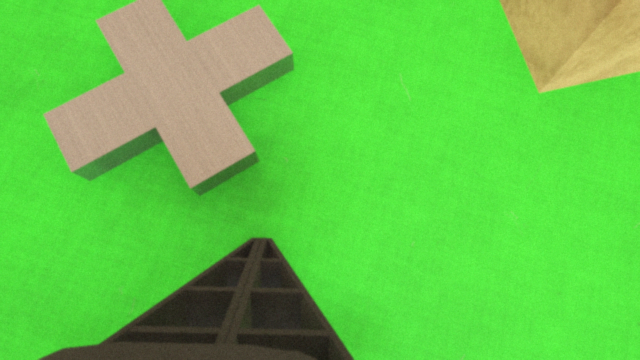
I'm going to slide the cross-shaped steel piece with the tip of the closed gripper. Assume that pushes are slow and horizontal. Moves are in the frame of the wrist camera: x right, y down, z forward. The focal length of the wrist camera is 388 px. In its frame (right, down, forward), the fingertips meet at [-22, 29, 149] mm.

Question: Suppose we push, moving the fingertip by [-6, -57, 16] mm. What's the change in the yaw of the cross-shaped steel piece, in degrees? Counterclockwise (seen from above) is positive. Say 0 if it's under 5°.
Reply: 22
